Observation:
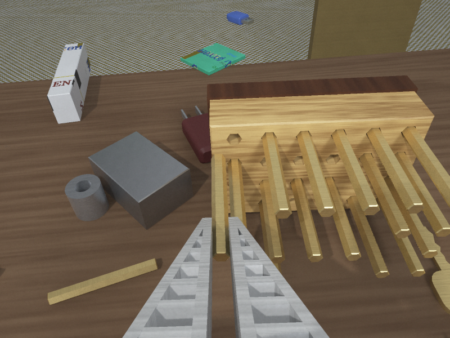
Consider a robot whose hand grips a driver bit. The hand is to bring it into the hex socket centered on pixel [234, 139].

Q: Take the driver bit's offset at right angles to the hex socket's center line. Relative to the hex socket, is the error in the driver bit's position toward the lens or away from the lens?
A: Away from the lens
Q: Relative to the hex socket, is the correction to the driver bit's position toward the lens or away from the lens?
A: Toward the lens
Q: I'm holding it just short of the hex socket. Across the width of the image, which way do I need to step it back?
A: To the right.
